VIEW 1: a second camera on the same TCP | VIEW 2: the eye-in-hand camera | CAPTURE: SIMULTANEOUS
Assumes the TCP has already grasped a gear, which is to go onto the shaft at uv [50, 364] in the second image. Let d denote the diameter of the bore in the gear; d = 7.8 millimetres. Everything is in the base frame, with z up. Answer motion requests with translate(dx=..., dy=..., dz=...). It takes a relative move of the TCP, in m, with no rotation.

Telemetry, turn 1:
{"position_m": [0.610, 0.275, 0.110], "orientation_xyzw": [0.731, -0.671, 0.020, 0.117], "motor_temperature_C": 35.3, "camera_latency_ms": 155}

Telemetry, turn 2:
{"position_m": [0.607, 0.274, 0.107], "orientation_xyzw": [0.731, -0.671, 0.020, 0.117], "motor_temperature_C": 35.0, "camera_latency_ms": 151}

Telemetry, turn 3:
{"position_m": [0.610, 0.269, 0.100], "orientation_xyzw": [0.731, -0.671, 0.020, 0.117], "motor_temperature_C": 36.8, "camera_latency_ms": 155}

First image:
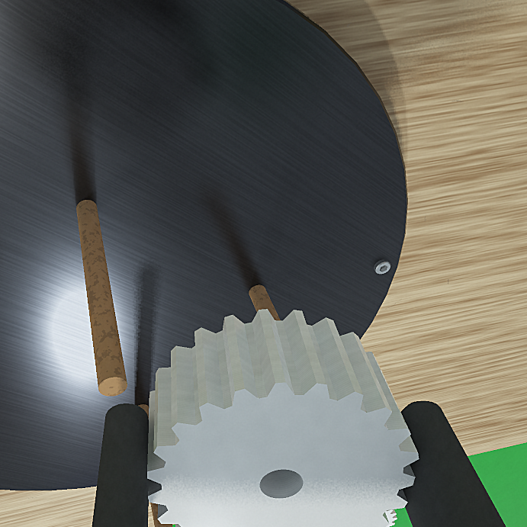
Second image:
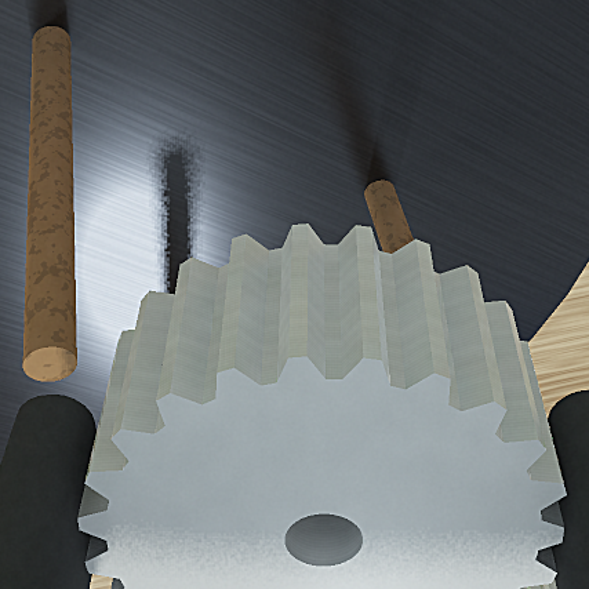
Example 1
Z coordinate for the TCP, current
0.100 m

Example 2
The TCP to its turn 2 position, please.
translate(dx=-0.003, dy=0.005, dz=0.007)
